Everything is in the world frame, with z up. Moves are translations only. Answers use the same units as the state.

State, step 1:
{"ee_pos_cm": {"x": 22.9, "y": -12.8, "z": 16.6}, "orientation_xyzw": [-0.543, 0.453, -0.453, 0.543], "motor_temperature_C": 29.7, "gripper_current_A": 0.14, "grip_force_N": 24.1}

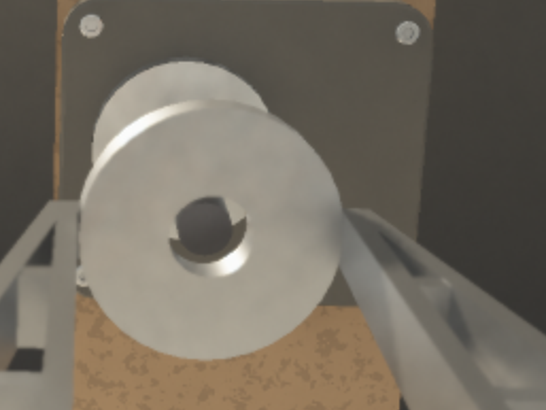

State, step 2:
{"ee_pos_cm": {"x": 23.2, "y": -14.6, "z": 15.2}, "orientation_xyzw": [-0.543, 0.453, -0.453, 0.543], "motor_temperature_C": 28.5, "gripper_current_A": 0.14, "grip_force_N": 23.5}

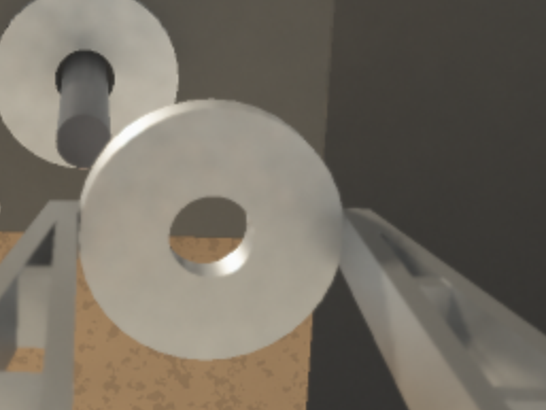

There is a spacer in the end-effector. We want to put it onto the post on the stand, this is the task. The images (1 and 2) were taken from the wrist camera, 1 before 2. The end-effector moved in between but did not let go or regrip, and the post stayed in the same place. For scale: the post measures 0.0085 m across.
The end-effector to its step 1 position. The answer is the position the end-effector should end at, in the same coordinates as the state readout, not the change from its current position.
{"x": 22.9, "y": -12.8, "z": 16.6}

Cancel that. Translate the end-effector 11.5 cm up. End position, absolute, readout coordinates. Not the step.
{"x": 23.2, "y": -14.6, "z": 26.7}
